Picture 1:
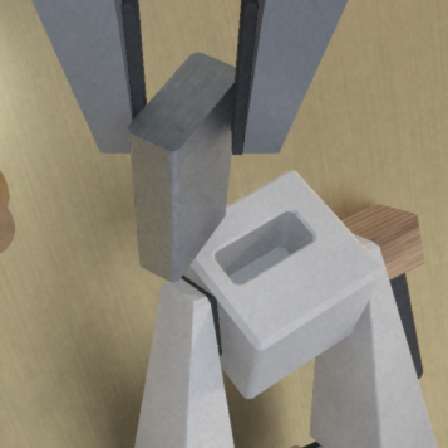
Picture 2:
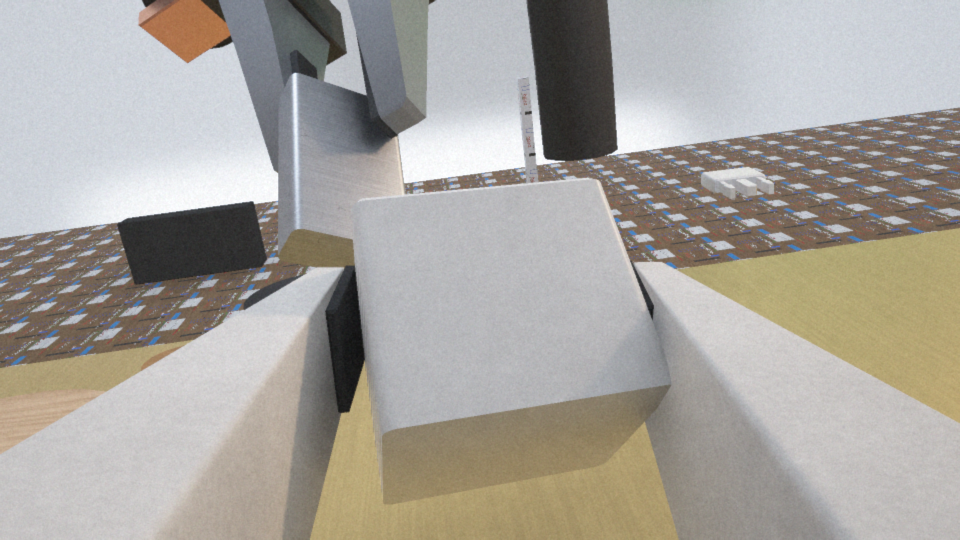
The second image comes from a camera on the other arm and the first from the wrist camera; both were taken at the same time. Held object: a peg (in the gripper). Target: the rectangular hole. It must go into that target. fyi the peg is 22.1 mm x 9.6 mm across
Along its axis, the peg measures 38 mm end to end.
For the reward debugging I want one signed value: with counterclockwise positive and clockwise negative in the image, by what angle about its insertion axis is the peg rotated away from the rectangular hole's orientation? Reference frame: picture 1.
25°
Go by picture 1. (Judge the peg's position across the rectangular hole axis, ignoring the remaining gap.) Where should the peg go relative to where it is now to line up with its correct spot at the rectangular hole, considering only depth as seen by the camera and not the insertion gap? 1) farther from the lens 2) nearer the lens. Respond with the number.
1
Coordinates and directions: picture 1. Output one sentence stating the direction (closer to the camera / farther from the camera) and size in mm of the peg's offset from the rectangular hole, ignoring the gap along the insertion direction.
The peg is 5 mm closer to the camera.
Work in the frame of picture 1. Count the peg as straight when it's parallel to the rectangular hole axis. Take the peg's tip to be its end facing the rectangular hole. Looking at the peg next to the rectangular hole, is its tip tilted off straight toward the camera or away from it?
Its tip is tilted off toward the camera.
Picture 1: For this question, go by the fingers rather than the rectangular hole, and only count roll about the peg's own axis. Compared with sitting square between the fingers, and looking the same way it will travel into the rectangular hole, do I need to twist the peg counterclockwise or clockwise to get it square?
counterclockwise
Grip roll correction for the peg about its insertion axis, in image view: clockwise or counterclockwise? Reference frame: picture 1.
counterclockwise
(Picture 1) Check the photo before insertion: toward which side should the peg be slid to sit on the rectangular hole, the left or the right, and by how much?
The right, 18 mm
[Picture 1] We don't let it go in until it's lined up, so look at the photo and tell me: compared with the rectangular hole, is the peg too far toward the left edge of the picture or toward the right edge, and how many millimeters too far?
Toward the left edge, 18 mm
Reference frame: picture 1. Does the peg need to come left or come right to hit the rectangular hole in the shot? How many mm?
Right, 18 mm
